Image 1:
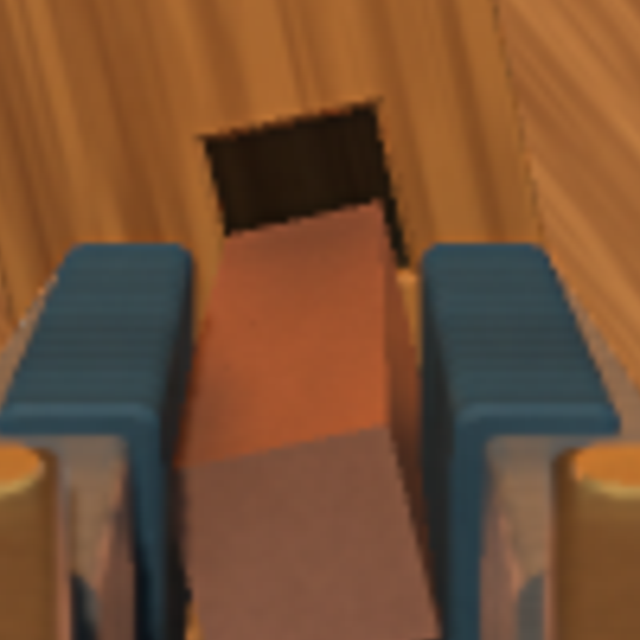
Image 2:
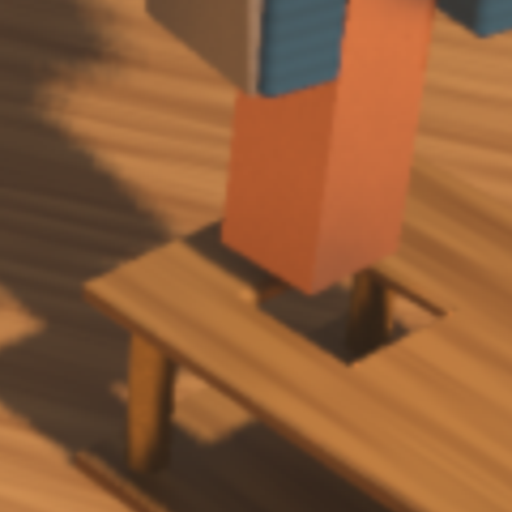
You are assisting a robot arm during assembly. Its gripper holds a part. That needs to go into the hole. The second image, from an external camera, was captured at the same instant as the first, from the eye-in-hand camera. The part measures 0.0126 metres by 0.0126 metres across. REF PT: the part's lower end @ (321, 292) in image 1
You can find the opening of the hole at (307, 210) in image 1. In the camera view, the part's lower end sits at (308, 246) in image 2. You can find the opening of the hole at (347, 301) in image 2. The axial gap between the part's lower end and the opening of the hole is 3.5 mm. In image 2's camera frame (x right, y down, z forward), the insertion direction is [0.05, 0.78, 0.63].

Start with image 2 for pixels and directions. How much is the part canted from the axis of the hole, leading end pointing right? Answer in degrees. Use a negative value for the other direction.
-1
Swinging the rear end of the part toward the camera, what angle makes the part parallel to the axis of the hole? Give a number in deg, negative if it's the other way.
1
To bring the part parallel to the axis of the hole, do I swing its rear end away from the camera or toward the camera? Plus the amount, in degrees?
Toward, 1 deg
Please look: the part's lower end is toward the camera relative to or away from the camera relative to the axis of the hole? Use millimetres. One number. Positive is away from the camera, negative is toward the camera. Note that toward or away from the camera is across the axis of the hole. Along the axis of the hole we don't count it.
4.1
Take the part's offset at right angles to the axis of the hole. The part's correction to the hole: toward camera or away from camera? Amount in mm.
Toward camera, 4.1 mm.
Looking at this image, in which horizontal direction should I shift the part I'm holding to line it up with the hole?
To the right.
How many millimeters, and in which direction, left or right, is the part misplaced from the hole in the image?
4.5 mm, left
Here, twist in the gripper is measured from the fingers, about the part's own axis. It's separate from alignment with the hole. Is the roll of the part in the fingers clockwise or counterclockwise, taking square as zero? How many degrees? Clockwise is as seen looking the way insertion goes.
Counterclockwise, 13 deg
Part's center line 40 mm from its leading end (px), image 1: (306, 488)
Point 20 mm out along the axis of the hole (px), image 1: (305, 277)
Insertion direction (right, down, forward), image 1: [0.01, -0.17, 0.98]
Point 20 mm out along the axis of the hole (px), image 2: (368, 133)
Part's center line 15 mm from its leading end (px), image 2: (325, 119)
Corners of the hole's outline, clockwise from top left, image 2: (246, 295), (346, 245), (449, 307), (348, 361)
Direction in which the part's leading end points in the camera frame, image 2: [0.03, 0.79, 0.61]
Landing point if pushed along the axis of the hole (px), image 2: (305, 274)
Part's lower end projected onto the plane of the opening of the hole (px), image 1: (321, 280)
